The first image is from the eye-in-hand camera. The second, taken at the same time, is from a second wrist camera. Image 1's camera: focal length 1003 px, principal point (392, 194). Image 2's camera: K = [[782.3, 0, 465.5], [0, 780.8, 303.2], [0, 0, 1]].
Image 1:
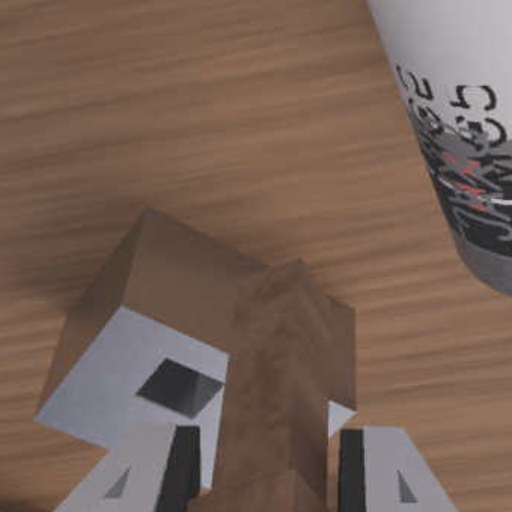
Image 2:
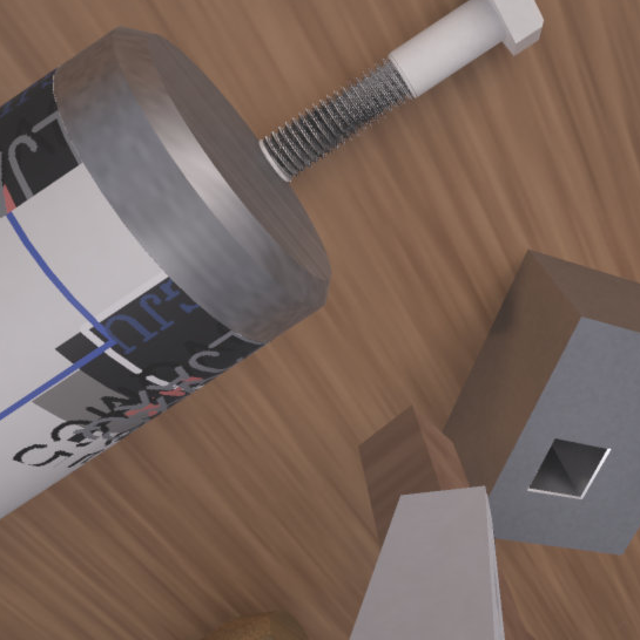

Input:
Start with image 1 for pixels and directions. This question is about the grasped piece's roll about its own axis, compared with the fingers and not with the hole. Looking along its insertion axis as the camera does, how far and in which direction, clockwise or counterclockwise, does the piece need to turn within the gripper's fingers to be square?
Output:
It needs to turn 27.0° clockwise in the fingers.
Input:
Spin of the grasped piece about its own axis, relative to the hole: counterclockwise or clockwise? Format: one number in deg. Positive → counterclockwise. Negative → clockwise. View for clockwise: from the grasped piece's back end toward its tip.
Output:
-30.7
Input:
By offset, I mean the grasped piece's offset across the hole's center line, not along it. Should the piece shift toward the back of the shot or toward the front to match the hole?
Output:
Toward the back
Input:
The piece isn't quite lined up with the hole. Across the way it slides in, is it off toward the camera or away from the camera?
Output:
toward
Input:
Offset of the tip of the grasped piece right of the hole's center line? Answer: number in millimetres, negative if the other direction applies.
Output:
11.5
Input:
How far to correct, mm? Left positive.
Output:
11.5 mm
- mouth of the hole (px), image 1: (179, 389)
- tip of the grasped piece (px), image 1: (285, 290)
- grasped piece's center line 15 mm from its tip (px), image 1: (278, 385)
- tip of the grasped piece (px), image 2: (405, 443)
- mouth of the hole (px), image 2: (568, 469)
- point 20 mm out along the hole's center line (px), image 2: (633, 583)
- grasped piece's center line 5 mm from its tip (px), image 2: (414, 470)
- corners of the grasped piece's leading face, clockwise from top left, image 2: (357, 445), (411, 403), (452, 441), (400, 481)
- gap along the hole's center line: 2.1 mm
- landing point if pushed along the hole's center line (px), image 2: (402, 432)
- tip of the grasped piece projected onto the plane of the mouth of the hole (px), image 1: (286, 278)
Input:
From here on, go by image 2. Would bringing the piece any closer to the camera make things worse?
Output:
Yes
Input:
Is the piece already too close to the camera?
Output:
Yes
